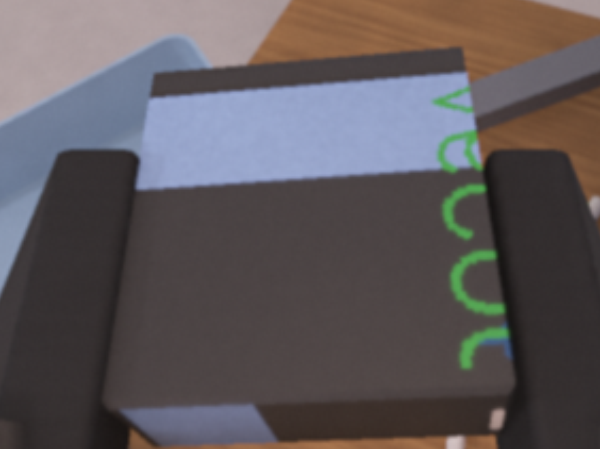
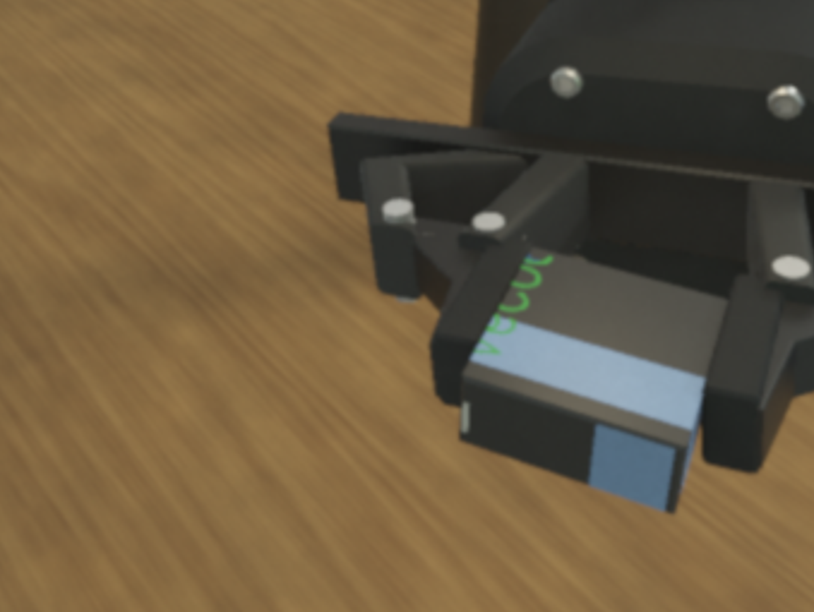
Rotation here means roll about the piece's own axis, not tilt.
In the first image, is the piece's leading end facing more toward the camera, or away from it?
away

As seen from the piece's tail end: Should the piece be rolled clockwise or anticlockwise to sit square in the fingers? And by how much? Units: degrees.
8° clockwise

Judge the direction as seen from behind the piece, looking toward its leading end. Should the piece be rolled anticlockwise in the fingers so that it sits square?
no
